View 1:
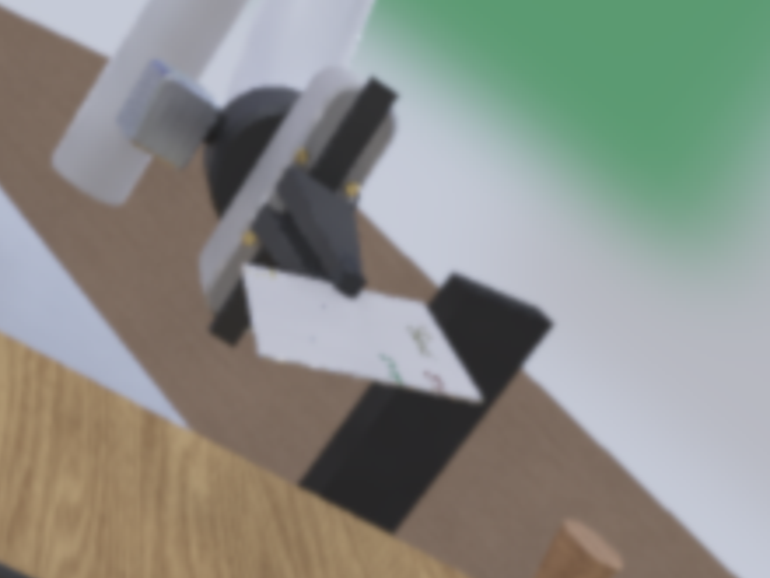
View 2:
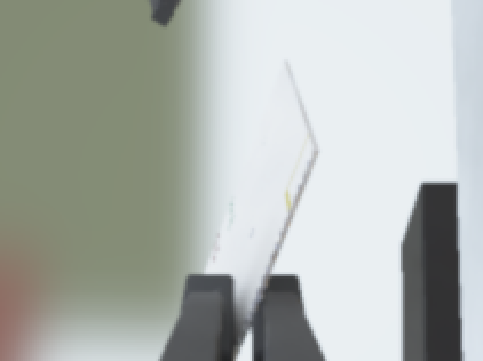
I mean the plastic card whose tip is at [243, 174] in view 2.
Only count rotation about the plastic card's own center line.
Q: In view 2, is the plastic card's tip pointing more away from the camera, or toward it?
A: away

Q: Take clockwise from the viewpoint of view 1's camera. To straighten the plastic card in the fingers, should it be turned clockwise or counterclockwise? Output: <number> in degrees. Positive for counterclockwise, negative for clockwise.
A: -20

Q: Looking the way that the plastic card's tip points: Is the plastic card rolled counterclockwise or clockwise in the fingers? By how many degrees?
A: clockwise, 20 deg

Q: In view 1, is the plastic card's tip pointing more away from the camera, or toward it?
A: toward

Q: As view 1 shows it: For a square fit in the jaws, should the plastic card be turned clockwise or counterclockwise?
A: clockwise

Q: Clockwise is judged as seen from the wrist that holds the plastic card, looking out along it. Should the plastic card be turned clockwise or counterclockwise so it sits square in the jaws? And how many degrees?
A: counterclockwise, 20 deg
